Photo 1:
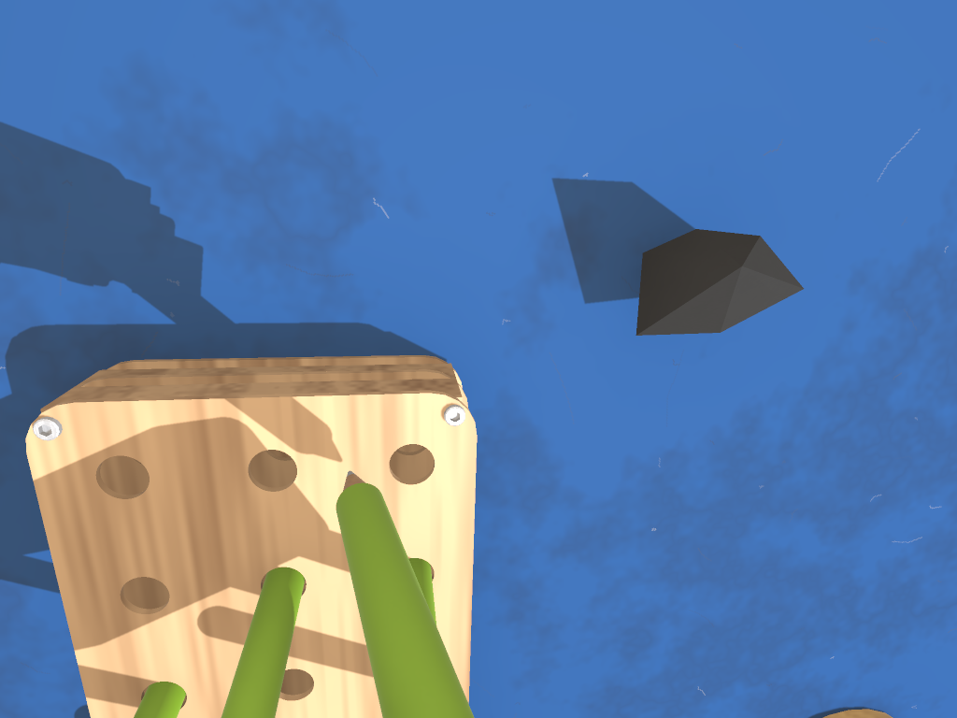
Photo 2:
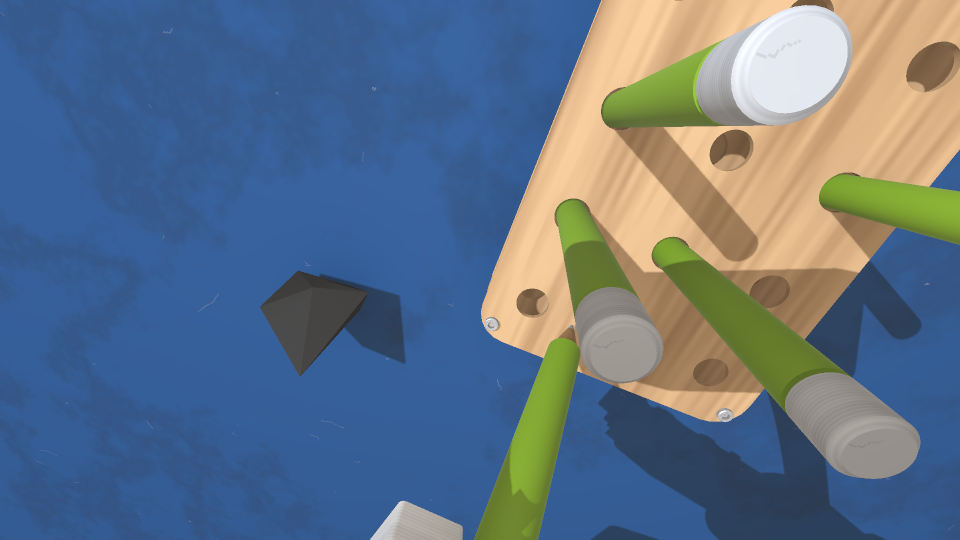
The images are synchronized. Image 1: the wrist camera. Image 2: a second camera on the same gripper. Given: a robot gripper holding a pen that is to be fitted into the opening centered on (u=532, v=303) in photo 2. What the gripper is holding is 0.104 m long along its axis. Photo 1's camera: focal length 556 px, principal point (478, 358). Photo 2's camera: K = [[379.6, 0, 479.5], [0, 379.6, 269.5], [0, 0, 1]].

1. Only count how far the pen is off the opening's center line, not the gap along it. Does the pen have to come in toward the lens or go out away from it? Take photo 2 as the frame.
in
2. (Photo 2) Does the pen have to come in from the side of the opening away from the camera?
Yes
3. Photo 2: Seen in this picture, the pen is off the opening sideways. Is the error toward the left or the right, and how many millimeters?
Toward the right, 12 mm
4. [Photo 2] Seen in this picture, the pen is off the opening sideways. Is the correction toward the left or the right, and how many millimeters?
Toward the left, 12 mm
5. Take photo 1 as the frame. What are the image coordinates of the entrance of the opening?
(412, 464)
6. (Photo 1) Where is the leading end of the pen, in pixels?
(349, 472)
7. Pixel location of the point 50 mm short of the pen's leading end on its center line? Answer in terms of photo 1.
(393, 609)
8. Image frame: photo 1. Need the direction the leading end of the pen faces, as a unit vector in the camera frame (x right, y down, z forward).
[-0.34, -0.21, 0.92]
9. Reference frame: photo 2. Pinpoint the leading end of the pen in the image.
(571, 326)
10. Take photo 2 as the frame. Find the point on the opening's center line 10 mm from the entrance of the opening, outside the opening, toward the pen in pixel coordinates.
(531, 317)
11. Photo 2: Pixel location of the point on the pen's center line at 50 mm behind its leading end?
(537, 436)
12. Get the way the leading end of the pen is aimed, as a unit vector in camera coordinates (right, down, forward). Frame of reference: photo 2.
[0.36, -0.34, 0.87]
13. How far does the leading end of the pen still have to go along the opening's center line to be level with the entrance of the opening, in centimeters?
0.4 cm
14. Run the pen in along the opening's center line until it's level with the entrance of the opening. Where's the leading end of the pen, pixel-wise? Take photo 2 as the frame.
(571, 320)
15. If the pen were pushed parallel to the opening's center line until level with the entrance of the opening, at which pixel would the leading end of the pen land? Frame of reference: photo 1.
(351, 464)
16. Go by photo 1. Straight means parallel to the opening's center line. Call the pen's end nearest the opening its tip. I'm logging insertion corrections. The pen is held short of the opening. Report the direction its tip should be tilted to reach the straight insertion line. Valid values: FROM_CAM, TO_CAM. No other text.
TO_CAM
